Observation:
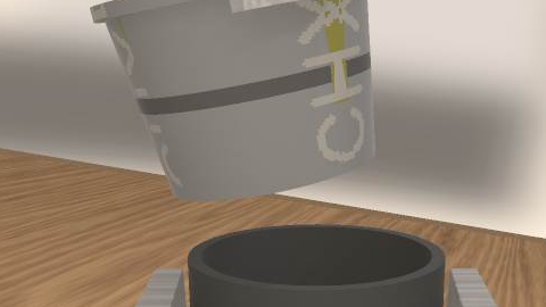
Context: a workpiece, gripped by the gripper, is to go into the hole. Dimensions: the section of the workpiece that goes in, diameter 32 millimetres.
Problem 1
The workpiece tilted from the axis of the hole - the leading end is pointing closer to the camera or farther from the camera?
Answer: Farther
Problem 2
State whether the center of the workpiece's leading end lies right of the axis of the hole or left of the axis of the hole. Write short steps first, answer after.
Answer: Leading end at [274, 170], hole at [317, 252]
Gap along the axis ≈ 13.0 mm
Pushed straight in, it lands at [275, 251]
Its miss has a component of 41.4 px left
Scale that way ≈ 6.25 px/mm
Offset = 41.4 / 6.25 = 6.6 mm
Answer: Left
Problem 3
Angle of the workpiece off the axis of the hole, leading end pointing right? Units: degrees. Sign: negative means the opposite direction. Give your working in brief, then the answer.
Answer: Leading end at [274, 170]
20 mm back along its center line: [245, 38]
If it were straight, that would be at [272, 36]
The difference has a component of 26.0 px left
At about 6.79 px/mm, that's 26.0 / 6.79 = 3.8 mm
Its rear end leans asin(3.8 / 20) = 11° that way, so its leading end points right
Answer: +11
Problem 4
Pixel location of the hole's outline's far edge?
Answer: [314, 226]
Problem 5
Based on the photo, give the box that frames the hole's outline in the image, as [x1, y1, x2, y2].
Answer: [201, 226, 432, 285]
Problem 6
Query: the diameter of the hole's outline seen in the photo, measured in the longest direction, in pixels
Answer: 231 px
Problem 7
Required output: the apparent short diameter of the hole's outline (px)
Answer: 59 px
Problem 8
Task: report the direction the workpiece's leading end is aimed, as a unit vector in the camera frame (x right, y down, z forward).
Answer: [0.18, 0.93, 0.33]
